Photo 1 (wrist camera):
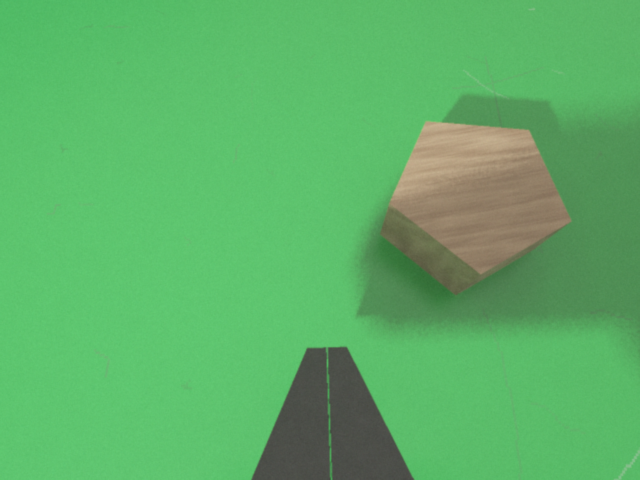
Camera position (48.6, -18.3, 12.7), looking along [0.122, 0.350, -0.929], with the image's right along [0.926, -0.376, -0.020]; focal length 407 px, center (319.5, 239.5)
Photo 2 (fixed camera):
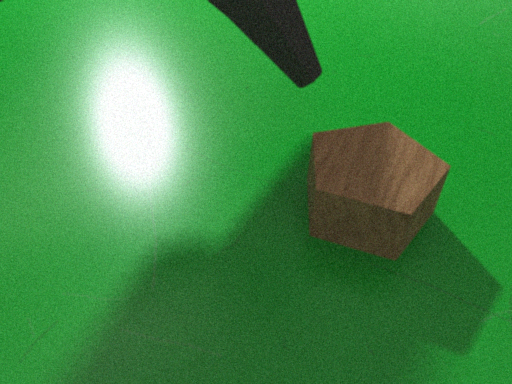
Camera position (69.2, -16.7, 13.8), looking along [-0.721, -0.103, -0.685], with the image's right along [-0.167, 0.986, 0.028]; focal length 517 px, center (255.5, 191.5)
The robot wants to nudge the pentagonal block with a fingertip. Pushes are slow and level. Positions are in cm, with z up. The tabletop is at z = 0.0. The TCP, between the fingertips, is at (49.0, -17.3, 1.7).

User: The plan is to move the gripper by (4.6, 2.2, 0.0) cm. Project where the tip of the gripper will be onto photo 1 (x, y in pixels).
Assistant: (443, 223)

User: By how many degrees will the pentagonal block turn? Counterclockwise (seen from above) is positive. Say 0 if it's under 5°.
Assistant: 0
